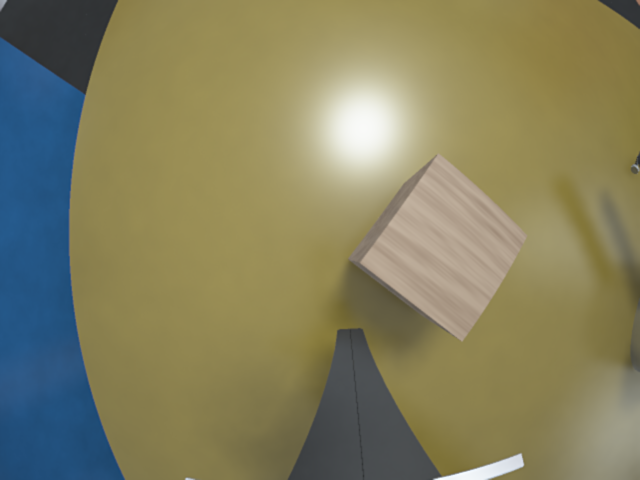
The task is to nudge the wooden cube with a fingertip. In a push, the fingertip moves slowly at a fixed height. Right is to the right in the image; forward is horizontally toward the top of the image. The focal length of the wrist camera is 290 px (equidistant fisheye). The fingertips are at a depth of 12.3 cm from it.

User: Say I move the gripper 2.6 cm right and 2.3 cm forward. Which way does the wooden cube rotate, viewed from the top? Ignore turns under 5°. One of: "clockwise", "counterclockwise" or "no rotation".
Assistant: no rotation
